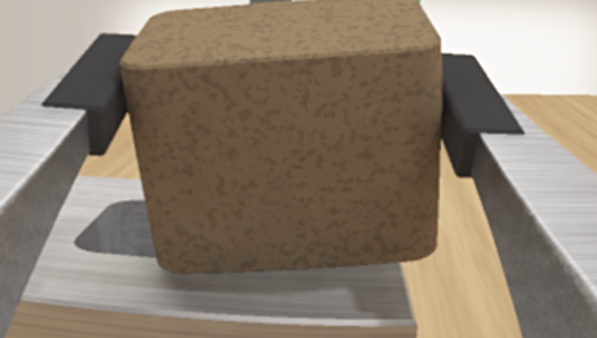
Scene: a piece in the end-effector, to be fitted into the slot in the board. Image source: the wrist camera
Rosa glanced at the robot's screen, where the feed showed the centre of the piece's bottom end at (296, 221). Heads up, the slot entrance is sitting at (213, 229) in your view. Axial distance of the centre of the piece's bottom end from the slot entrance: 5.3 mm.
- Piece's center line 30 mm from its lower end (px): (284, 69)
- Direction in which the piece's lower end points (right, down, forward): [0.09, 0.94, 0.34]
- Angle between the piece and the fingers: 90 degrees
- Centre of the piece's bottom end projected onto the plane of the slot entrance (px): (295, 248)
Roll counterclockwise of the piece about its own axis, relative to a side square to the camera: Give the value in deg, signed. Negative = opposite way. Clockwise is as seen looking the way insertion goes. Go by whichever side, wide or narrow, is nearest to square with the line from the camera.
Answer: -3
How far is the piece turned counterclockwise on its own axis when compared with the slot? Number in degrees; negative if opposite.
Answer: +2
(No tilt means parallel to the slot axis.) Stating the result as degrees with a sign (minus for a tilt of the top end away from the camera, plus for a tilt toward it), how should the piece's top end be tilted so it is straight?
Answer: -14°
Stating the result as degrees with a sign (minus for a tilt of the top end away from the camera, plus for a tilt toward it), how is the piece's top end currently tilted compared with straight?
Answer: +14°
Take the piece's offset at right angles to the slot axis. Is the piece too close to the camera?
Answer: Yes.
